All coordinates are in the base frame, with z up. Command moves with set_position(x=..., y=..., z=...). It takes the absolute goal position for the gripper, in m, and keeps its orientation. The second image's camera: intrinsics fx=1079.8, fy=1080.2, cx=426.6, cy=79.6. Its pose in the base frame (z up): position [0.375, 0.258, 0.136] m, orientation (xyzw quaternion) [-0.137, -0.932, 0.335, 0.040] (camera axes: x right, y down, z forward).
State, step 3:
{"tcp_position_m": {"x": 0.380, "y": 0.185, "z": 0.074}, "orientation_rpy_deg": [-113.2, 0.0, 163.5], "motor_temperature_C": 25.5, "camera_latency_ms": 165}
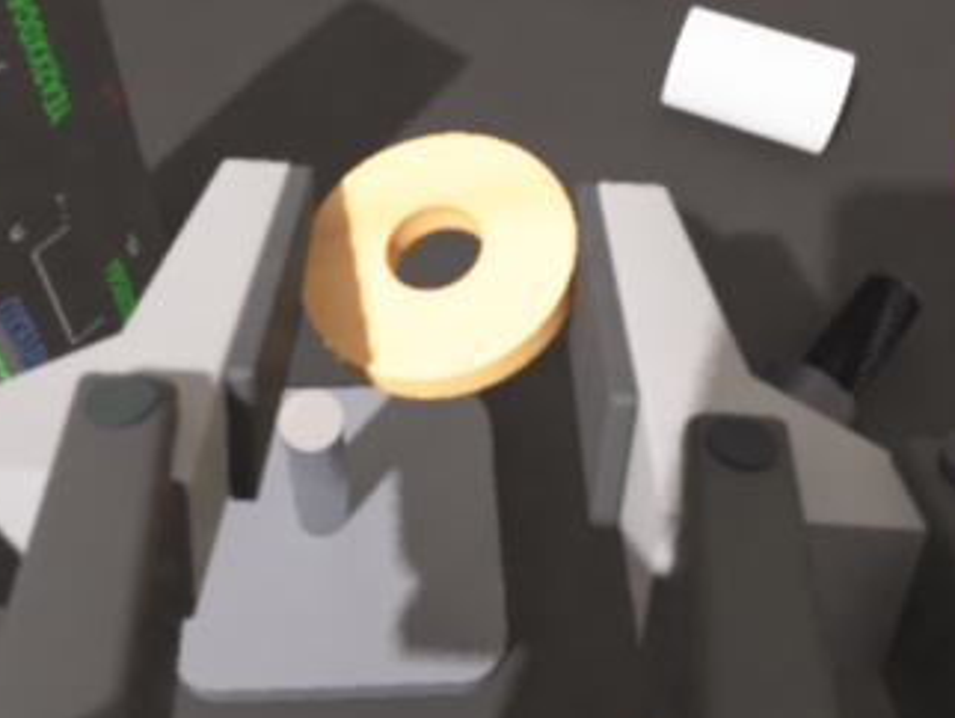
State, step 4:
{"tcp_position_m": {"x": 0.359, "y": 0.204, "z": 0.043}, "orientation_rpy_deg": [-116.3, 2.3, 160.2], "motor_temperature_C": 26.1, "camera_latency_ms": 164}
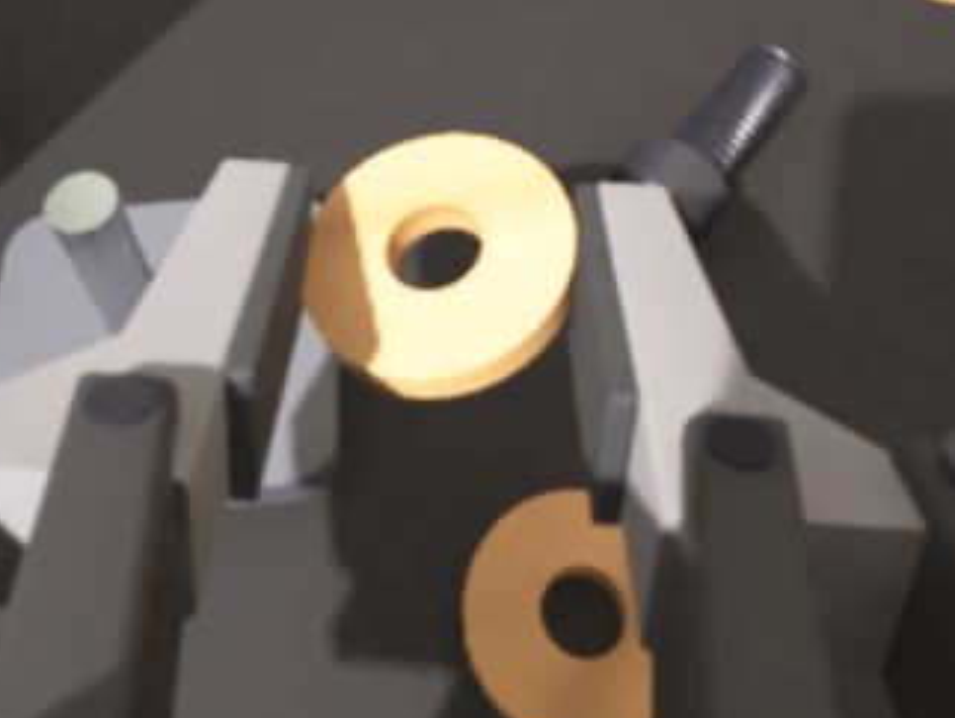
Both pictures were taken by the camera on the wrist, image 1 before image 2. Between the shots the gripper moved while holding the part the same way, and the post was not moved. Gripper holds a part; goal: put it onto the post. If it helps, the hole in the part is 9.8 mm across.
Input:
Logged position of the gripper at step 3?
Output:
{"x": 0.380, "y": 0.185, "z": 0.074}
